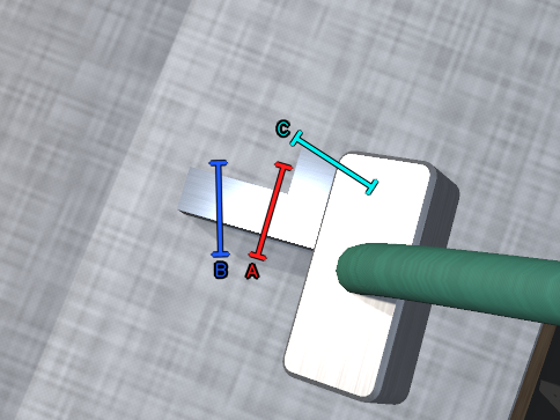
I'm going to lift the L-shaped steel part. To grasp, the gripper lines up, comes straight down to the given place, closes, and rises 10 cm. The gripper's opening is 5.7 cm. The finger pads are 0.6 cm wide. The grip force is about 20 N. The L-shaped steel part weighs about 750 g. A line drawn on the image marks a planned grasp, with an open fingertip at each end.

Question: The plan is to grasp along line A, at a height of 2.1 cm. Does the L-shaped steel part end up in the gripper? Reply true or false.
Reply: true
